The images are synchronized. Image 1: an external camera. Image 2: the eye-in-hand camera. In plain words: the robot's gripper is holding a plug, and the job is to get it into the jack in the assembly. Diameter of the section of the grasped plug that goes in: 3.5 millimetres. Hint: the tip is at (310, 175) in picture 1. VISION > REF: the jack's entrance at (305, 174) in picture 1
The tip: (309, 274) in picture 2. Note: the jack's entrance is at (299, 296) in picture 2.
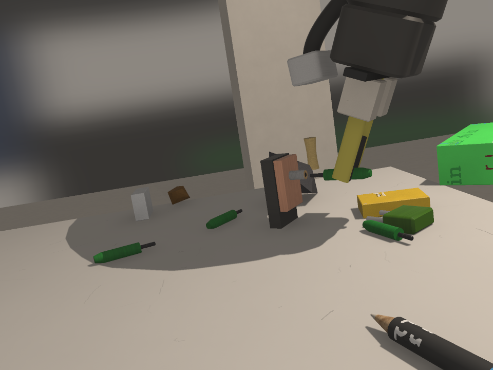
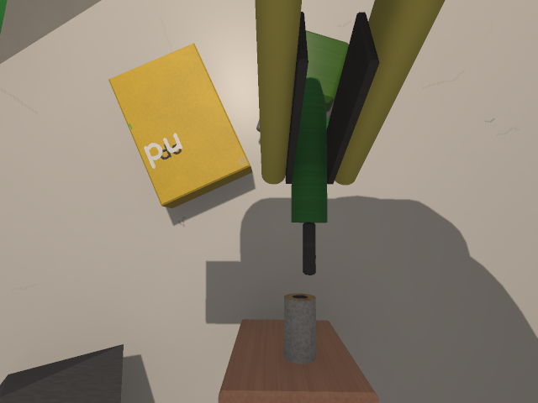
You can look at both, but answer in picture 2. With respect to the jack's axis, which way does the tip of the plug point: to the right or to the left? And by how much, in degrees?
0°

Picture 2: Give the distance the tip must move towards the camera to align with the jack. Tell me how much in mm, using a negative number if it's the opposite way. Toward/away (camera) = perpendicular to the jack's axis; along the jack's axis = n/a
0.9

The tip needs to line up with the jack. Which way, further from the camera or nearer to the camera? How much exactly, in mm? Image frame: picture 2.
nearer, 0.9 mm

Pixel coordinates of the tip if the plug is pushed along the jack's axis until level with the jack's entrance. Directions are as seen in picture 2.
(309, 296)

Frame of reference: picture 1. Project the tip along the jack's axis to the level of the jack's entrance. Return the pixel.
(304, 175)

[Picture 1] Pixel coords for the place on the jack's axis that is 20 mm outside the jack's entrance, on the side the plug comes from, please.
(326, 173)

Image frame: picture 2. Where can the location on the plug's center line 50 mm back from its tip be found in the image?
(308, 96)

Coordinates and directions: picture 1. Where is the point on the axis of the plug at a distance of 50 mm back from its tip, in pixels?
(365, 173)

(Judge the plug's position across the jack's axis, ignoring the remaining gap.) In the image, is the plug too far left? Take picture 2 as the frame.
No

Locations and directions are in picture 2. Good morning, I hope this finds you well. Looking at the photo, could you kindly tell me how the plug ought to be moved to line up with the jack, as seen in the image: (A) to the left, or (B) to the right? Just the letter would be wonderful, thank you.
A
